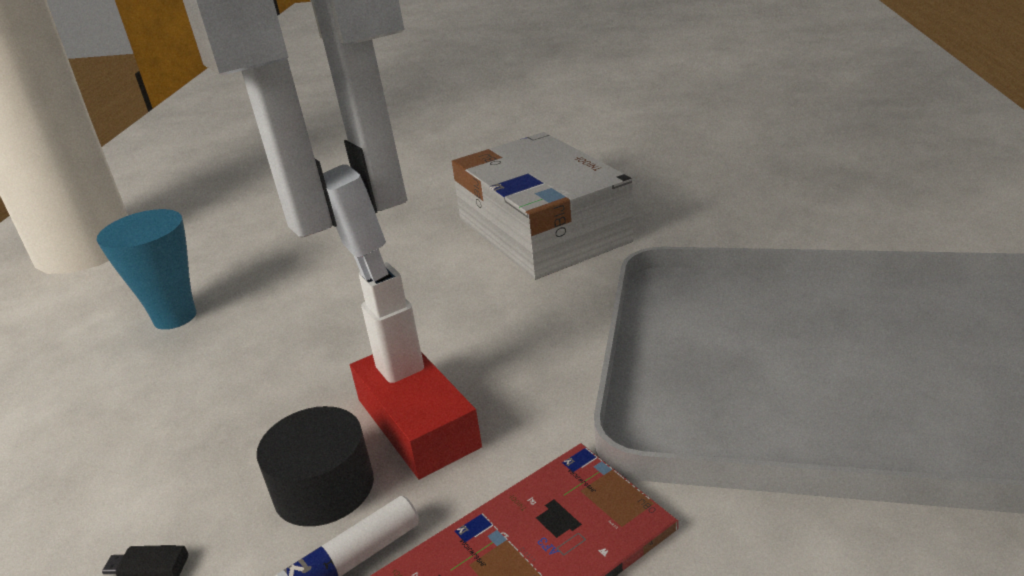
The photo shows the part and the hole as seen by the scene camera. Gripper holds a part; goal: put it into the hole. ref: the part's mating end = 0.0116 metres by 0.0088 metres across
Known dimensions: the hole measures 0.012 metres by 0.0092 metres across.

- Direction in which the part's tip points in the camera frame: [0.21, 0.79, 0.58]
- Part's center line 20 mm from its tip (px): (360, 233)
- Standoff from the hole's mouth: 1.9 mm

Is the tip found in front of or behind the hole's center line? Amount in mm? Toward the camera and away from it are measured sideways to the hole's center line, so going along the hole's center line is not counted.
1.6 mm in front

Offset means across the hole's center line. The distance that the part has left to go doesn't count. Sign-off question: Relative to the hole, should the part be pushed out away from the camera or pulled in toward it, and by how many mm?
Out away from the camera, 1.6 mm
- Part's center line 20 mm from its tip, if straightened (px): (366, 230)

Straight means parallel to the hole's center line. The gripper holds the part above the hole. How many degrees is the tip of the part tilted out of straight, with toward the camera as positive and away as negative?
-3°
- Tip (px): (376, 272)
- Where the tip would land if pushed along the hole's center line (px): (376, 276)
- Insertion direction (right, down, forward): [0.10, 0.85, 0.53]

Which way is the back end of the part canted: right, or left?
It's canted left.

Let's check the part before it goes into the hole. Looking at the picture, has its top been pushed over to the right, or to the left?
Left
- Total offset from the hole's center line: 2.0 mm
